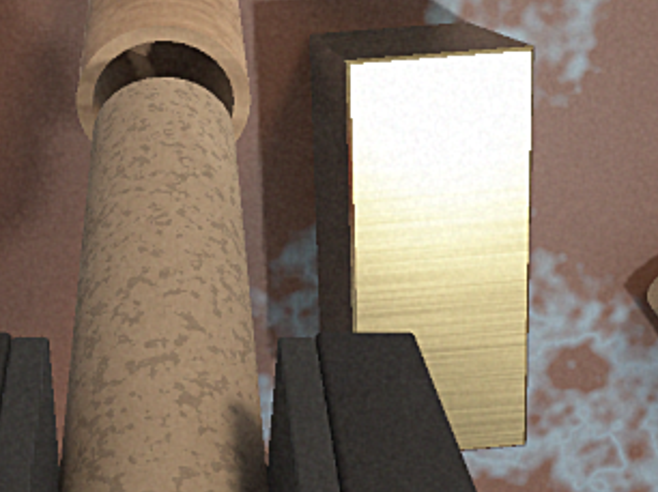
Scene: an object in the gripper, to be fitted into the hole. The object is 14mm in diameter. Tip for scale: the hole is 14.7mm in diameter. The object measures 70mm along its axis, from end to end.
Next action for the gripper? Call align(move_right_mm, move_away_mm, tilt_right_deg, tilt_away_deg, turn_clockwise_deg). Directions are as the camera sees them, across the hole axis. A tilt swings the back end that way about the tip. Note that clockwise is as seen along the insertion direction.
align(0.0, 0.0, 0, 0, 0)
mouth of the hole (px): (163, 103)
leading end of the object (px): (163, 138)
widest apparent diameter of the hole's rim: 141 px
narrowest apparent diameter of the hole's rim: 121 px
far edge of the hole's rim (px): (163, 162)
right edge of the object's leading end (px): (234, 138)
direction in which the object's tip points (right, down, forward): [0.00, -0.59, 0.81]
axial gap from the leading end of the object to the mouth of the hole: 6.7 mm
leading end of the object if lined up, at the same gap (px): (163, 138)
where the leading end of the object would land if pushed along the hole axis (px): (163, 103)
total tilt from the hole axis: 0 deg
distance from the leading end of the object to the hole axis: 0.0 mm
